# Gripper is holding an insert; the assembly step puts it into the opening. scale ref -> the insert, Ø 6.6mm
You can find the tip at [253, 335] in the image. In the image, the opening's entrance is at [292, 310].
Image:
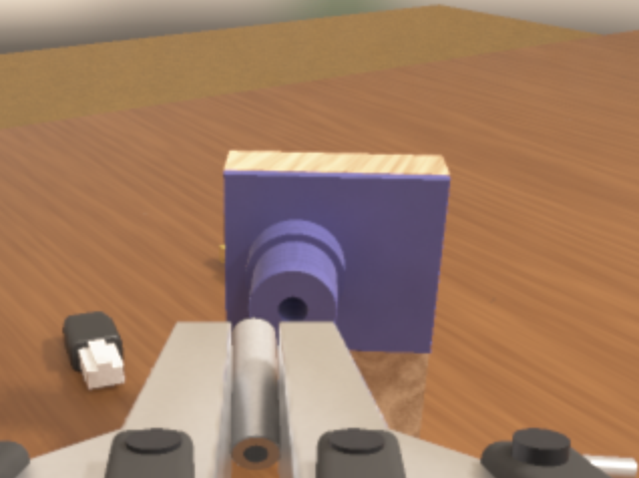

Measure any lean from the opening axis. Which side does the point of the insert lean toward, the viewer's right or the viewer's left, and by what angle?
The viewer's left, 5.2°

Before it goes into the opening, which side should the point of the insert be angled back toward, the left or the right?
It should be angled back toward the right.

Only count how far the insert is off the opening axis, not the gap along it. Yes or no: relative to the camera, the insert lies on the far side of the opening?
No

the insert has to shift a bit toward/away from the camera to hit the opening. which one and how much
away, 28.7 mm

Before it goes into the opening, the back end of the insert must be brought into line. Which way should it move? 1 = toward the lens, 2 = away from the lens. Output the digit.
1

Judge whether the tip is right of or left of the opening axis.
left

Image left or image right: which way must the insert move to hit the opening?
Image right

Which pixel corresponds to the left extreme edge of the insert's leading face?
[231, 335]

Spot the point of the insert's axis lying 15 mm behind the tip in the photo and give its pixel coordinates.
[255, 406]

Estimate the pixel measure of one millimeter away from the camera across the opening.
3.9

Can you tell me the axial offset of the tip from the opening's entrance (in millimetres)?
65.5

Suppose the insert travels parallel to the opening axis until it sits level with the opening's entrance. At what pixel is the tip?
[274, 188]
